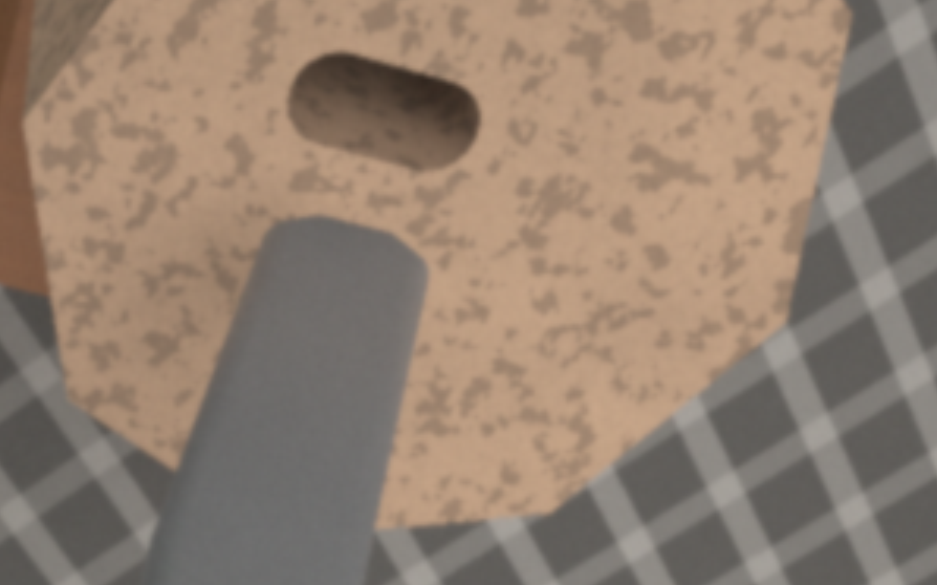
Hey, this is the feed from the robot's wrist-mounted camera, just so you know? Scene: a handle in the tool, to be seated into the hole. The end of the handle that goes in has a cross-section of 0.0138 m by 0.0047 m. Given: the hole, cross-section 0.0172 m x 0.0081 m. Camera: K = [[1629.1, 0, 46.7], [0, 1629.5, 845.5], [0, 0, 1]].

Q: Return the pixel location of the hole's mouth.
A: (384, 113)

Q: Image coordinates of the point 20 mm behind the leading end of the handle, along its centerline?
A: (314, 364)

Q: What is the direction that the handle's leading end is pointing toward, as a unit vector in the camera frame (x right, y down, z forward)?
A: [0.26, -0.71, 0.66]

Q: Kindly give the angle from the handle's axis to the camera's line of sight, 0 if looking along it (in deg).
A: 26

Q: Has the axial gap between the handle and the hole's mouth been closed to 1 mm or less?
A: no

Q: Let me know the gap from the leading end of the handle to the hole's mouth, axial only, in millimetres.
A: 15

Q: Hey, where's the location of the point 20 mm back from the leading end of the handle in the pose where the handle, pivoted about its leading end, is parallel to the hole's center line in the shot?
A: (373, 379)

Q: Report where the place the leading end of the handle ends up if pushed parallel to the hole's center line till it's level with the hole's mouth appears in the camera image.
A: (336, 148)

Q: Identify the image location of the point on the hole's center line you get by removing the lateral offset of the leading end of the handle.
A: (402, 202)

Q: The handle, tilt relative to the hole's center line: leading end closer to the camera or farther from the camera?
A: farther

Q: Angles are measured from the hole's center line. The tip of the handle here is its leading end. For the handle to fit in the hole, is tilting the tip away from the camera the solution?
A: No

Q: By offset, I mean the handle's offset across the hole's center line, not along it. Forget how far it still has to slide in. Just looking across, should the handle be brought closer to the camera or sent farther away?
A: closer

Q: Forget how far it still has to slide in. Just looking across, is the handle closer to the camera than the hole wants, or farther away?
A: farther away

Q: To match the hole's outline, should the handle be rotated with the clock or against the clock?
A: with

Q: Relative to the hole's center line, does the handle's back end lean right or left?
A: left

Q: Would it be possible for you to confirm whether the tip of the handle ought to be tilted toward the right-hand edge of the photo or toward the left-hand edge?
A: It ought to be tilted toward the left-hand edge.

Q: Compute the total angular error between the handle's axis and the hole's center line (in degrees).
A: 13
